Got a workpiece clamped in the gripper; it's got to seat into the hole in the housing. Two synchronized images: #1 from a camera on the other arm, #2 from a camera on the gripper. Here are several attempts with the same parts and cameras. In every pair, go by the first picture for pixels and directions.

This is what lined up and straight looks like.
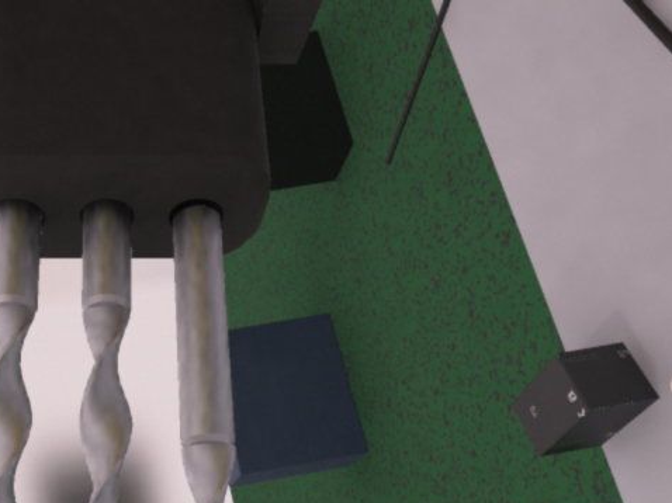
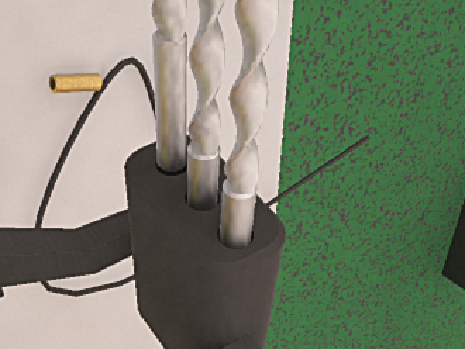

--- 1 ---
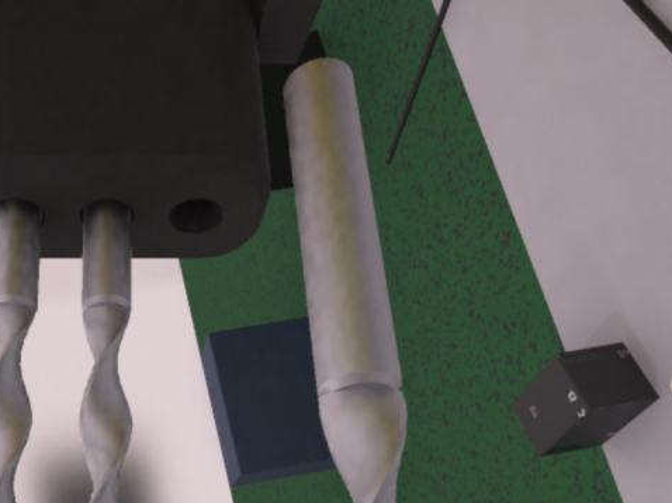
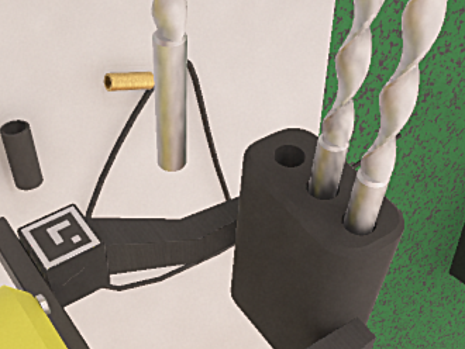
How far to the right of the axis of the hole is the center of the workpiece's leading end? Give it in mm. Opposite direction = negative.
14.3
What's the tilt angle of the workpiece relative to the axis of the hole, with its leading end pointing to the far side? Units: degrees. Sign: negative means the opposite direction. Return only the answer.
0

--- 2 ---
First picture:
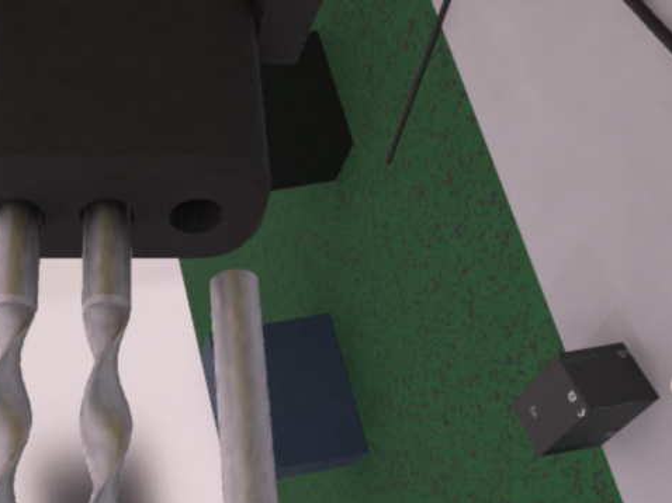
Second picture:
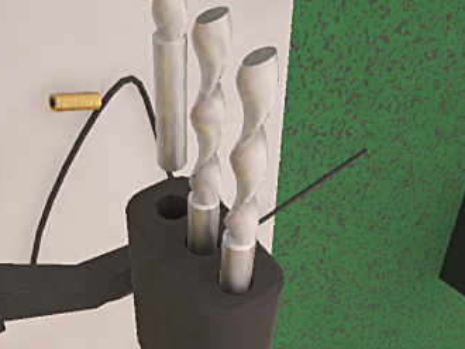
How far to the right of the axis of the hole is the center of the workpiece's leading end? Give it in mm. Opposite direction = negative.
4.4
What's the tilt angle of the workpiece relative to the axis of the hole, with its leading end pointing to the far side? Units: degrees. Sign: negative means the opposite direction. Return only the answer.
0

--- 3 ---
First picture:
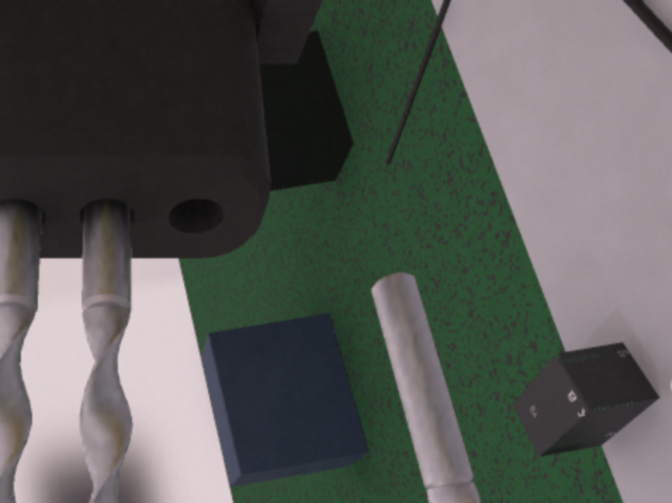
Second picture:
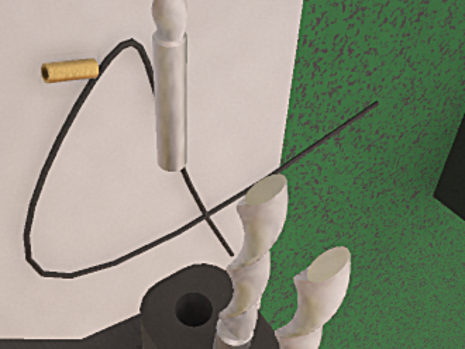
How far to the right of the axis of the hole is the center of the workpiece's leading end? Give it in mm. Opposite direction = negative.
25.7
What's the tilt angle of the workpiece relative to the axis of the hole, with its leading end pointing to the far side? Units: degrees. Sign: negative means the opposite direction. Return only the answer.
-5
